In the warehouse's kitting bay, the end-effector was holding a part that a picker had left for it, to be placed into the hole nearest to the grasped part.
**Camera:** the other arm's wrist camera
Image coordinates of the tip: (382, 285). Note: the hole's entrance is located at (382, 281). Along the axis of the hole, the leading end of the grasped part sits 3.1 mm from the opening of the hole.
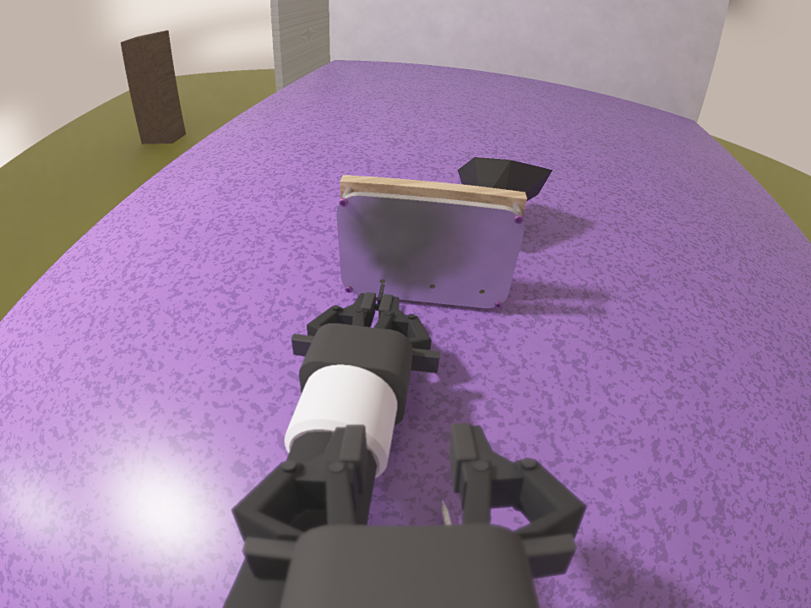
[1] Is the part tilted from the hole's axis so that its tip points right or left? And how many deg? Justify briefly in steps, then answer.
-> Tip at (382, 285)
20 mm back along its center line: (379, 303)
If it were straight, that would be at (378, 303)
The difference has a component of 0.5 px right
At about 1.46 px/mm, that's 0.5 / 1.46 = 0.3 mm
Its back end leans asin(0.3 / 20) = 1° that way, so its tip points left
Answer: 1° left
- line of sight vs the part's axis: 40°
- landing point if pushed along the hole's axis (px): (383, 282)
